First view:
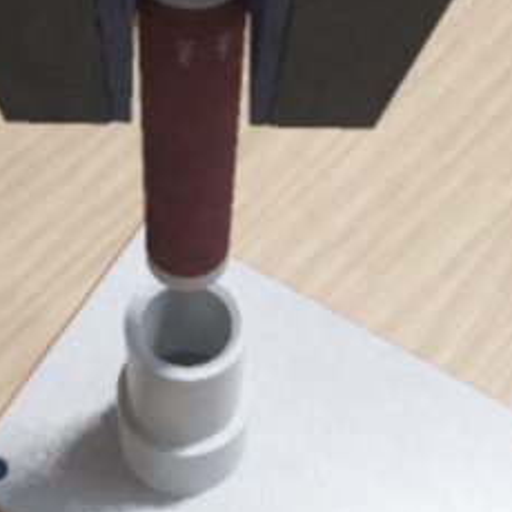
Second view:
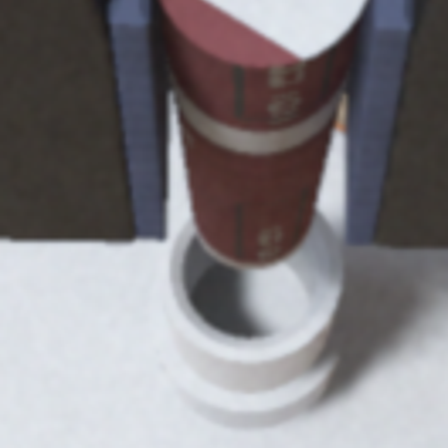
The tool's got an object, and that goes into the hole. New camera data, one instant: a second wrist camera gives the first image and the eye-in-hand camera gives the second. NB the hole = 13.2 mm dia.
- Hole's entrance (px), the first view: [186, 321]
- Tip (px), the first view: [187, 255]
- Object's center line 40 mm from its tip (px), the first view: [191, 37]
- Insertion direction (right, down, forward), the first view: [-0.01, 0.44, 0.90]
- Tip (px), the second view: [252, 208]
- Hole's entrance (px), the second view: [249, 270]
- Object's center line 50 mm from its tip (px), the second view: [258, 61]
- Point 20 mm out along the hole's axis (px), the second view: [250, 226]
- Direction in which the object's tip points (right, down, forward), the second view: [-0.01, 0.00, 1.00]
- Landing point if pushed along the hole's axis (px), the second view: [251, 258]
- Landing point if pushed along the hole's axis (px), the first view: [185, 329]
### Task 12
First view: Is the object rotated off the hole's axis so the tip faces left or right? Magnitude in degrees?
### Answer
0°
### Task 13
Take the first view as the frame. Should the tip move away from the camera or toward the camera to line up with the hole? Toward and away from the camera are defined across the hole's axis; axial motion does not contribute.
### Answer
Away
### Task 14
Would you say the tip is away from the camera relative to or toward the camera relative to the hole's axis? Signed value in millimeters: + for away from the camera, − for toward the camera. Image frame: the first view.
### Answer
-1.2
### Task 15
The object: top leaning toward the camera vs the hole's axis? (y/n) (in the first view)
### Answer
No
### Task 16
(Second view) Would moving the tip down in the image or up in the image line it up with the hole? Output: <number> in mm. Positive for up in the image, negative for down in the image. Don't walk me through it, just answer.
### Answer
-1.2
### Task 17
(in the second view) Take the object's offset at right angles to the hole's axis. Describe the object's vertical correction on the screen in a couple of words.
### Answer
Move it down
